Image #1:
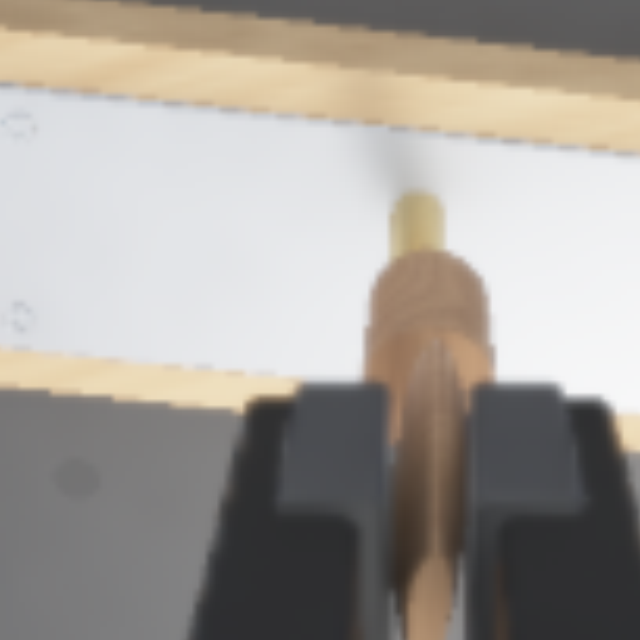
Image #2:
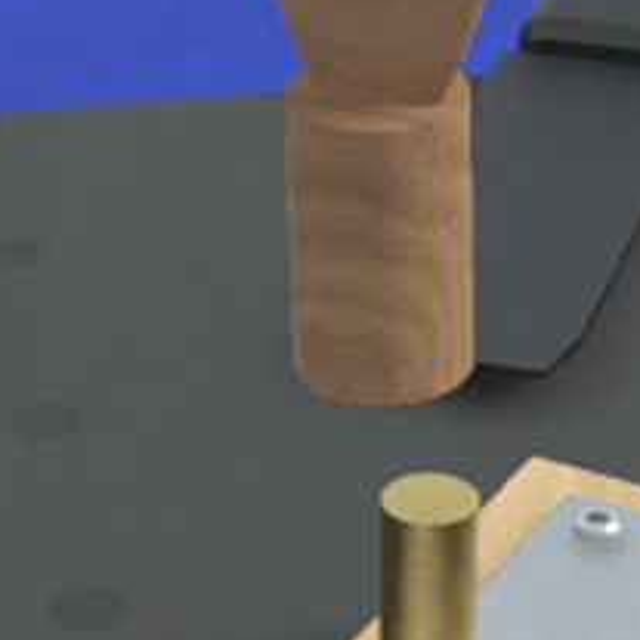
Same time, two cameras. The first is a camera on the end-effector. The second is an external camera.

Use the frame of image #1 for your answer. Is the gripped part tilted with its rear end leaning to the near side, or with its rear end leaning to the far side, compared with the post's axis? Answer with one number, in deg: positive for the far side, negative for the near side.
-2

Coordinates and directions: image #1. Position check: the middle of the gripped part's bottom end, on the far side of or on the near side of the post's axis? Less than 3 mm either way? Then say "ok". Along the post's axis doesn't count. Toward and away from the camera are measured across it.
near side

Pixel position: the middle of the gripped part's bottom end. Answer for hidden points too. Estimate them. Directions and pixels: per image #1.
(428, 305)

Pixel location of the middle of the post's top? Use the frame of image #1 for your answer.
(416, 306)

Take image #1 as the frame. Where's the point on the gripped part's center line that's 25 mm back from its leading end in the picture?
(428, 395)

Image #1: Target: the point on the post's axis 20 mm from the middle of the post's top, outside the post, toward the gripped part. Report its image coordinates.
(414, 377)

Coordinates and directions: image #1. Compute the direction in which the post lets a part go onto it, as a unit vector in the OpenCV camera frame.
[0.00, -0.46, 0.89]

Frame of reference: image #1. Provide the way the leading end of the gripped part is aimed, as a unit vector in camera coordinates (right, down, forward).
[0.00, -0.43, 0.90]

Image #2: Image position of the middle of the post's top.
(430, 499)

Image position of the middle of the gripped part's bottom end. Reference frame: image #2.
(383, 364)

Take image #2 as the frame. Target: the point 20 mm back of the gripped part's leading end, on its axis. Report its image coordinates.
(377, 138)

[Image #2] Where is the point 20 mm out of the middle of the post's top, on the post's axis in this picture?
(434, 280)

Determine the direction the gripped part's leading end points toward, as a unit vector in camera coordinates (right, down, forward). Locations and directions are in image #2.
[0.08, 0.86, 0.50]

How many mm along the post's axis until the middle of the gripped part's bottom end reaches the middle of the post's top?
10.6 mm

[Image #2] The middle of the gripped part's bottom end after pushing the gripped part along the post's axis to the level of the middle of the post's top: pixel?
(382, 478)

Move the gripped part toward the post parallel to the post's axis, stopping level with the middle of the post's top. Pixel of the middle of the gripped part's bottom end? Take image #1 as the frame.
(428, 271)
